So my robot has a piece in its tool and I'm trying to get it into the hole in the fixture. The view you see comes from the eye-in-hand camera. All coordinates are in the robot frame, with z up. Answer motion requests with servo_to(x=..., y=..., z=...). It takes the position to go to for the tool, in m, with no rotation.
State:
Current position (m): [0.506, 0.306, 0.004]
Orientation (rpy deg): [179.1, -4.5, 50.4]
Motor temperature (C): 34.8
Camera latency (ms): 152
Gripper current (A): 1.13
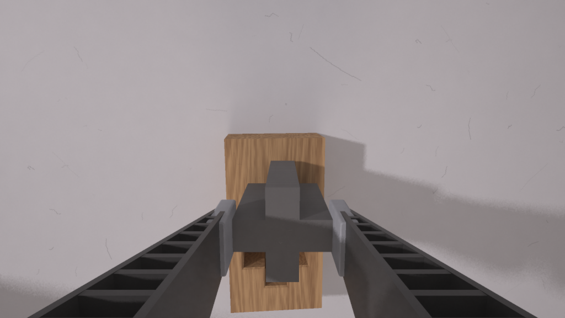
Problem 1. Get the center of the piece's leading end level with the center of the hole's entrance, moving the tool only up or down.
servo_to(x=0.506, y=0.306, z=0.000)
